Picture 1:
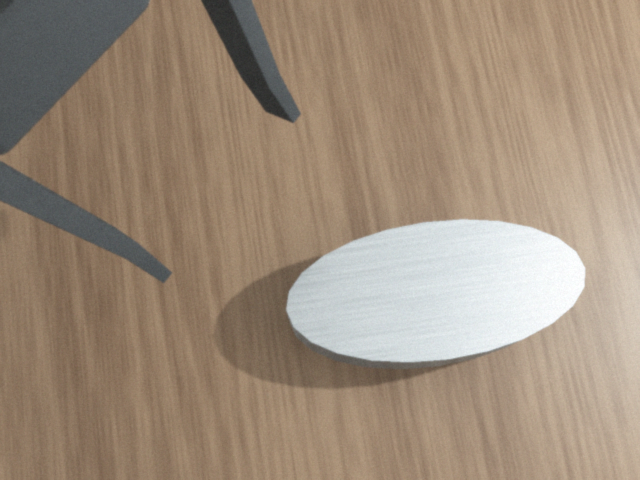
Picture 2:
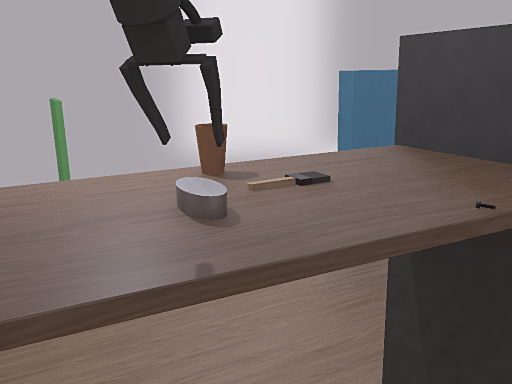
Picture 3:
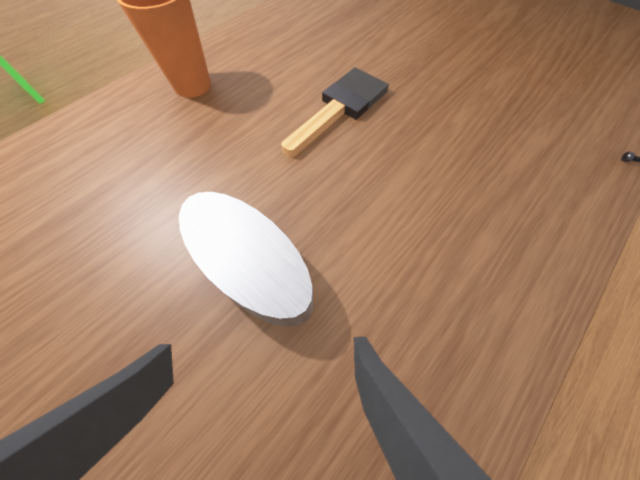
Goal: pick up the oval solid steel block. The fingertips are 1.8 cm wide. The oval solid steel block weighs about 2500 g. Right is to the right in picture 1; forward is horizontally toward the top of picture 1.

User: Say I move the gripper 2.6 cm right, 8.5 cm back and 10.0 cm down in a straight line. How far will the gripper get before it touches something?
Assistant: About 11.0 cm
